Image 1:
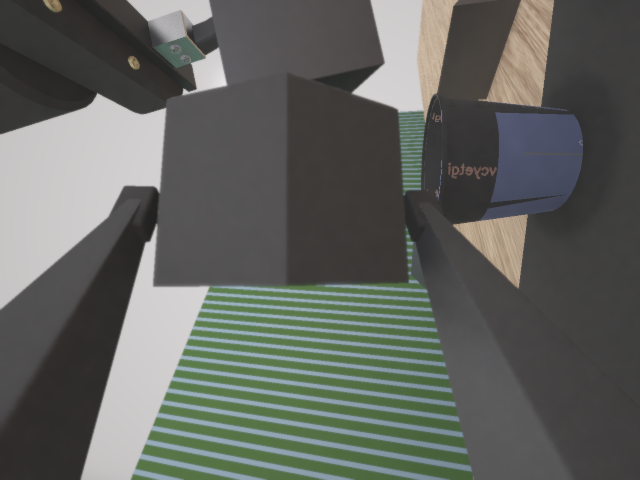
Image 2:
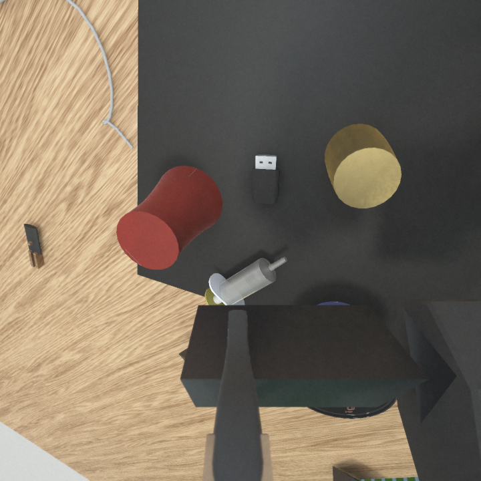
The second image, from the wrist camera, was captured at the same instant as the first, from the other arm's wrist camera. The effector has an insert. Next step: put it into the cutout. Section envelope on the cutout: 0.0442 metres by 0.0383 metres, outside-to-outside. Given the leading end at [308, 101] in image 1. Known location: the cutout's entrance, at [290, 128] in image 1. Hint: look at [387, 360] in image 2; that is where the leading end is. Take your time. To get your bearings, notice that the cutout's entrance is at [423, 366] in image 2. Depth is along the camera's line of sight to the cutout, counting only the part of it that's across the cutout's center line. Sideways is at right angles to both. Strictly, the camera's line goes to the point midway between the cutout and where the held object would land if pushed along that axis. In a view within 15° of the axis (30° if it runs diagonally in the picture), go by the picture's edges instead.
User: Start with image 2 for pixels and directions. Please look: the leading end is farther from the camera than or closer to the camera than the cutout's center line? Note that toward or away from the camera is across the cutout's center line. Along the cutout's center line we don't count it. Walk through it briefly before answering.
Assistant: Image 2: leading end at [387, 360], cutout at [423, 366]
Image 1: leading end at [308, 101], cutout at [290, 128]
Let g be the gap along the axis, d the offset away from image 2's camera, and s the offset downward in image 2
s ≈ -1.4 mm
In image 2 it looks 11.9 mm out along the axis: 0.95 g + 0.31 d = 11.9
In image 1 it looks 5.8 mm across the axis (right is positive): 0.81 d - 0.58 s = 5.8
Solving: g = 10.5 mm, d = 6.2 mm
Answer: farther

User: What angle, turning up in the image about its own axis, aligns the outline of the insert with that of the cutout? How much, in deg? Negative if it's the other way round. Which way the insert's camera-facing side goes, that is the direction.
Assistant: 7

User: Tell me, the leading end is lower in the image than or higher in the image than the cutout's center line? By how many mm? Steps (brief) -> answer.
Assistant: Leading end at [387, 360], cutout at [423, 366]
Gap along the axis ≈ 10.6 mm
Pushed straight in, it lands at [416, 362]
Its miss has a component of 4.2 px up in the image
Scale that way ≈ 2.87 px/mm
Offset = 4.2 / 2.87 = 1.5 mm
Answer: 1.5 mm higher

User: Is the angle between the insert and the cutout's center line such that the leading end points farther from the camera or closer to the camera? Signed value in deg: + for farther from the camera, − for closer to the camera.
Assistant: 13
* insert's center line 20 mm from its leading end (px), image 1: [295, 40]
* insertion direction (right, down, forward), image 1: [0.01, 0.99, -0.16]
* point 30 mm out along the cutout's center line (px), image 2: [338, 362]
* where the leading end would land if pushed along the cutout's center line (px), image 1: [309, 132]
